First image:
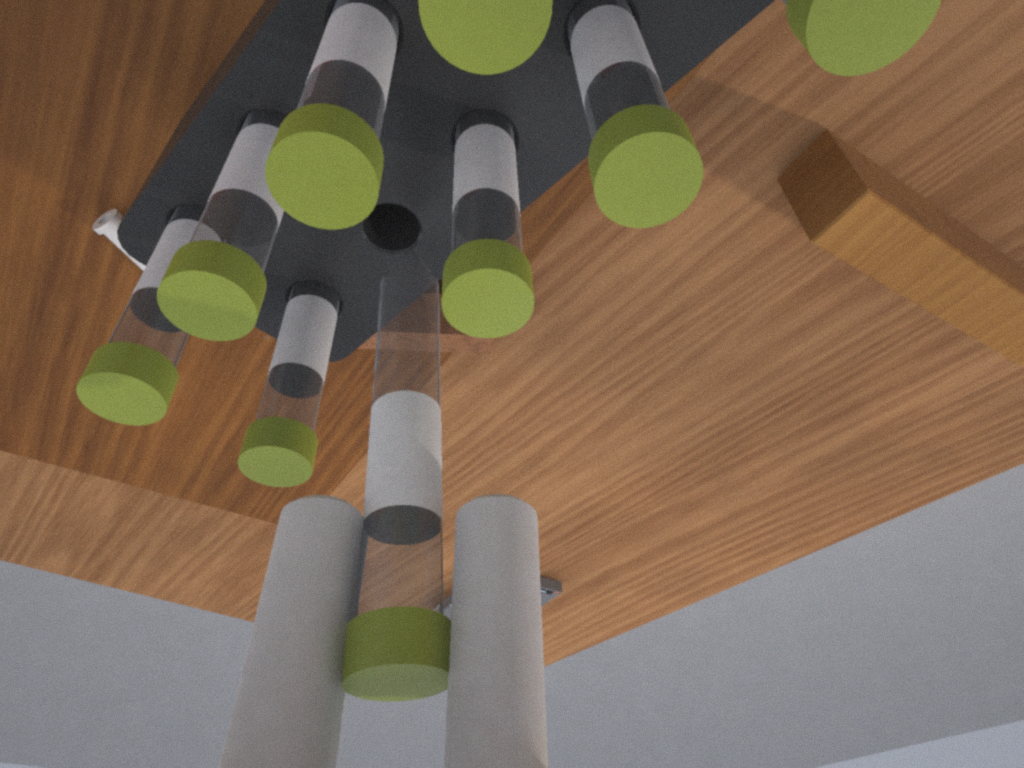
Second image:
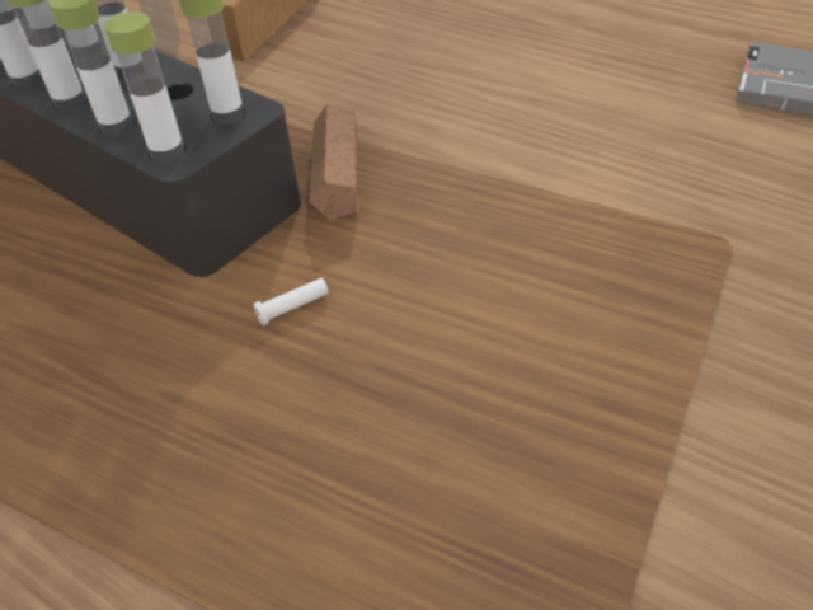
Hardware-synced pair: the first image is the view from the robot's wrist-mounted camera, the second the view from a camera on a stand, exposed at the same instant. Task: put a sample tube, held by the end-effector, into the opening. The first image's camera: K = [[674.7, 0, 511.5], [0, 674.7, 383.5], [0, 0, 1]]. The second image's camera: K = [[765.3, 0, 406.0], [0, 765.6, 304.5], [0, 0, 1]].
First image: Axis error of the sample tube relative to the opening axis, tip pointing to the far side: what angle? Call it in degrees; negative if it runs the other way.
1

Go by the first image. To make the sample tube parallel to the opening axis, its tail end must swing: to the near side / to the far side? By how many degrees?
Far side, 1°

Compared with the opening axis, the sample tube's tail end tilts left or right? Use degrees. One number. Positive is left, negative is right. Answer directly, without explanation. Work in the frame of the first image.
-2

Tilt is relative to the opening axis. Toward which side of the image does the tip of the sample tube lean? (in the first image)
Left

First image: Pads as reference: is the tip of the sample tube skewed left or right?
Left
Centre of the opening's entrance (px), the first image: x=391, y=229
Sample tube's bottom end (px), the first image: x=410, y=255
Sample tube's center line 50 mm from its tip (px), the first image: x=405, y=442
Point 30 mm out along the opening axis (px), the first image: x=378, y=321
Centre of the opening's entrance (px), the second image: x=176, y=91
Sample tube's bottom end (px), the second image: x=172, y=63
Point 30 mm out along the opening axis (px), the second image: x=156, y=19
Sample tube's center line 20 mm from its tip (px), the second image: x=158, y=14
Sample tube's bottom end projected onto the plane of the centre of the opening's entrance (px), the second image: x=178, y=84
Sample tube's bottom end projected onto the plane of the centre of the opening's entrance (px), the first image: x=413, y=229
